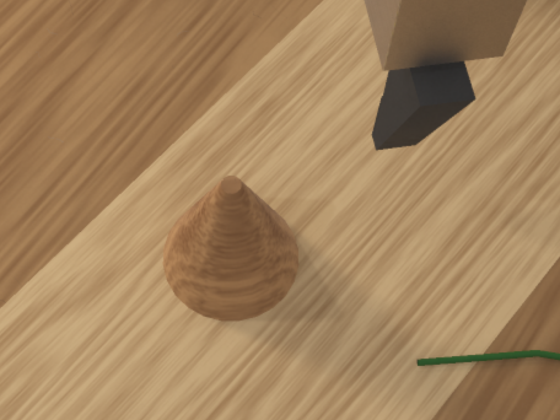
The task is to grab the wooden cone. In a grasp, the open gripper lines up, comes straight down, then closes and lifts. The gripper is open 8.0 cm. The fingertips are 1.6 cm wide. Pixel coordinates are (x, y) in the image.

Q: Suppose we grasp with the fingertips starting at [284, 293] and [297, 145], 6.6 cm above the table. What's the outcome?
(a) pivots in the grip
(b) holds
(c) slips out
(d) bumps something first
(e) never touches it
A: e
